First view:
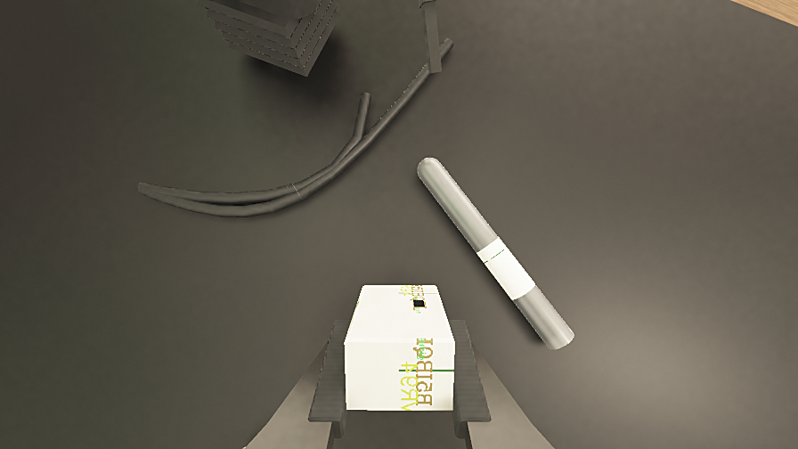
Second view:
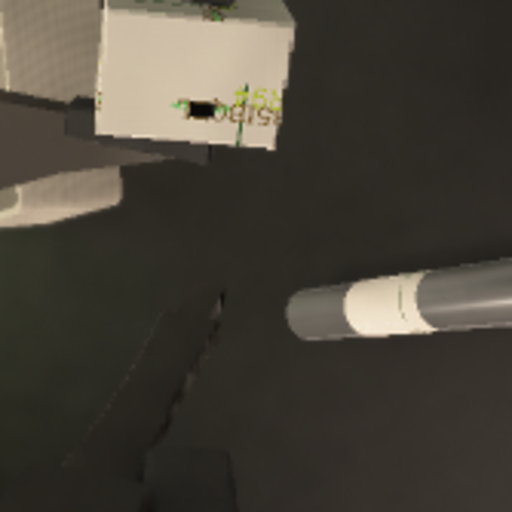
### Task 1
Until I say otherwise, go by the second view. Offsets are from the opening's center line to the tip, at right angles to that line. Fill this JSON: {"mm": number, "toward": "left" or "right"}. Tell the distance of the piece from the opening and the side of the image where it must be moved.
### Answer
{"mm": 4.9, "toward": "right"}
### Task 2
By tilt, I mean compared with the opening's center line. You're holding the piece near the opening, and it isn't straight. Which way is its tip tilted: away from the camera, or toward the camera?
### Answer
away
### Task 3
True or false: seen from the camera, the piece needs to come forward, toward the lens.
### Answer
True
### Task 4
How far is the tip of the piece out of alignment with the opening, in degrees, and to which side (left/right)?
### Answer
13 degrees, right
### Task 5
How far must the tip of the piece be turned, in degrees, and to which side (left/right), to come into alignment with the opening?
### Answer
13 degrees, left
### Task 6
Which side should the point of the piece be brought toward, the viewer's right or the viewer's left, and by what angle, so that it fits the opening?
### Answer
The viewer's left, 13°
